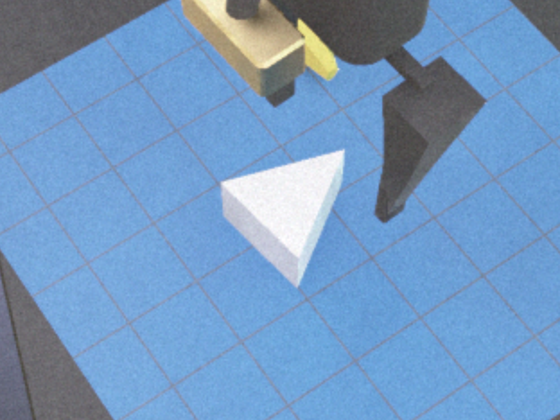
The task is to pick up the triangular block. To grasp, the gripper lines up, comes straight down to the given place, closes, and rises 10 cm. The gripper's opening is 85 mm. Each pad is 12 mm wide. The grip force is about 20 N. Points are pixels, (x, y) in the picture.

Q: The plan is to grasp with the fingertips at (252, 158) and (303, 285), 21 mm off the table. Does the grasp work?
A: Yes.
